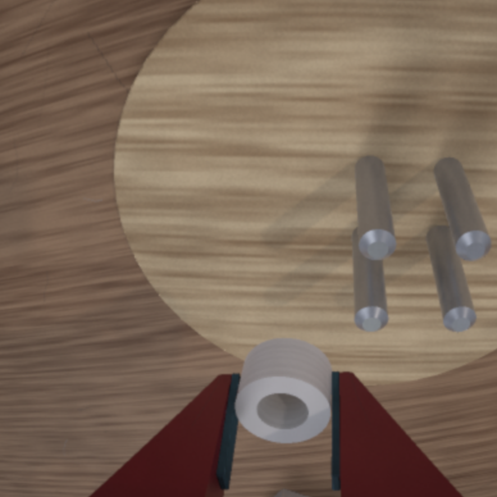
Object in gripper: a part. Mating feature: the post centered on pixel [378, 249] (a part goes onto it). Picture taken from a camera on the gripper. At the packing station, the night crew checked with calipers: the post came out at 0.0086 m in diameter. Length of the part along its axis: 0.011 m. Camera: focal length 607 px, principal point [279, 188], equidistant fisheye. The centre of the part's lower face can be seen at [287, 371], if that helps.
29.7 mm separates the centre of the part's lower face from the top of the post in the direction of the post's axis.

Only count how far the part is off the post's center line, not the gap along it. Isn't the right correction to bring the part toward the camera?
Yes

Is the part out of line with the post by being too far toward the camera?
No

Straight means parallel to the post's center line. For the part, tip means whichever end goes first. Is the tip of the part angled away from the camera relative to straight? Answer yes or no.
yes

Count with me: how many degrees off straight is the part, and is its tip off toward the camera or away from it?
5 degrees, away from the camera.
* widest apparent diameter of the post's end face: 21 px
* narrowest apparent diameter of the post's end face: 17 px
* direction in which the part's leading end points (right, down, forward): [0.10, -0.41, 0.91]
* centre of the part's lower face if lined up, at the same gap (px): [386, 339]
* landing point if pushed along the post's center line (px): [296, 280]
